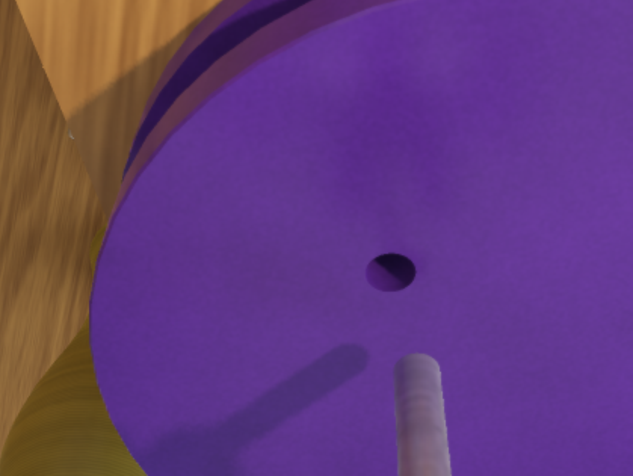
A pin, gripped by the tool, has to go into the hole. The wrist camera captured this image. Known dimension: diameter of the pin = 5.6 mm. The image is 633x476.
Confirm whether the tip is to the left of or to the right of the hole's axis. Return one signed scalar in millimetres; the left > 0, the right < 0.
-2

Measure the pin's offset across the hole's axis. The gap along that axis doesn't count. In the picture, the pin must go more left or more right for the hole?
More left

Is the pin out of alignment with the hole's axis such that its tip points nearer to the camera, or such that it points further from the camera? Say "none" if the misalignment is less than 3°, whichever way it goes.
further

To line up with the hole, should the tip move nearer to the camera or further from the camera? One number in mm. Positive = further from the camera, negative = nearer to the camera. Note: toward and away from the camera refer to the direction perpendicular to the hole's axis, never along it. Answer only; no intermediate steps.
-7

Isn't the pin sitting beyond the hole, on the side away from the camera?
Yes

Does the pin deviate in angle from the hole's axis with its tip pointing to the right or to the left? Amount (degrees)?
1° right

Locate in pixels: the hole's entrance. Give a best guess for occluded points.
(390, 272)

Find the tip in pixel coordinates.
(416, 367)

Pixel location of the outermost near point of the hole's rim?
(388, 253)

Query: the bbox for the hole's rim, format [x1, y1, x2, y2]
[365, 253, 415, 291]

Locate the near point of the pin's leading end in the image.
(414, 353)

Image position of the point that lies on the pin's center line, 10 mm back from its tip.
(421, 438)

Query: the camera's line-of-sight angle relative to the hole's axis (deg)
44

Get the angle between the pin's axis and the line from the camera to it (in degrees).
46

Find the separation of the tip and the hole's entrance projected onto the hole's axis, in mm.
8

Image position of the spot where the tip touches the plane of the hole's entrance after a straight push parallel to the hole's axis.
(410, 315)

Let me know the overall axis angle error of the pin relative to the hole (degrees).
4
